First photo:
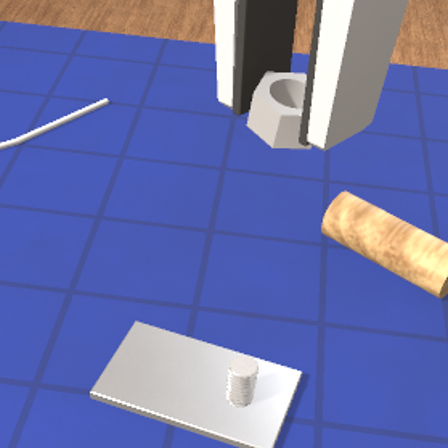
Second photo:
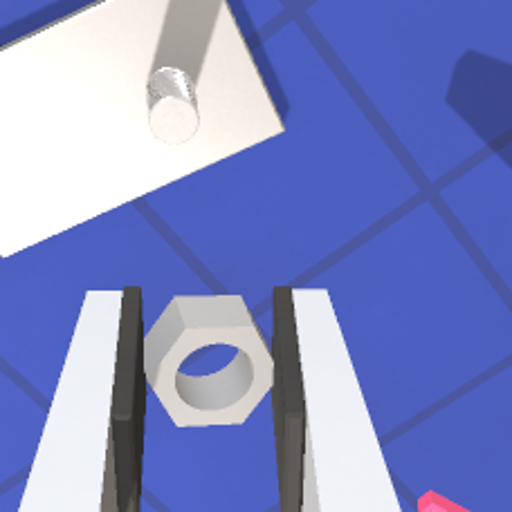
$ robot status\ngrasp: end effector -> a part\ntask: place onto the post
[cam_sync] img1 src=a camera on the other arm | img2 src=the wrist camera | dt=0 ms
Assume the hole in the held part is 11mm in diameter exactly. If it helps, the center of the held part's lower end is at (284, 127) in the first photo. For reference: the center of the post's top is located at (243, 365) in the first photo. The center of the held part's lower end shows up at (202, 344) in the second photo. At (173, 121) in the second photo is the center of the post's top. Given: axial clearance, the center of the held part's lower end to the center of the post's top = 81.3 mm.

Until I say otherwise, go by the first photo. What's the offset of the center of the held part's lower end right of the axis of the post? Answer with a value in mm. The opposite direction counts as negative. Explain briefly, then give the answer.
Leading end at (284, 127), post at (243, 365)
Gap along the axis ≈ 81.3 mm
Pushed straight on, it lands at (247, 364)
Its miss has a component of 3.1 px right
Scale that way ≈ 3.01 px/mm
Offset = 3.1 / 3.01 = 1.0 mm
So: 1.0
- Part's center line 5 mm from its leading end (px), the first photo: (289, 107)
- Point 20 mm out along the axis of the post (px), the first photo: (250, 321)
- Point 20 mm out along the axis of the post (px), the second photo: (178, 166)
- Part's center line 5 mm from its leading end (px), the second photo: (209, 363)
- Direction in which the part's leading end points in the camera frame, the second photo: [-0.24, -0.61, 0.76]
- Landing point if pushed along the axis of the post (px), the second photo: (175, 115)
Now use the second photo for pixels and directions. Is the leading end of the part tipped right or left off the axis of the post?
Left
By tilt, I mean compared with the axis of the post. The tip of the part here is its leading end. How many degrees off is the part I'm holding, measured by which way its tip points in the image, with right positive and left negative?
-8°
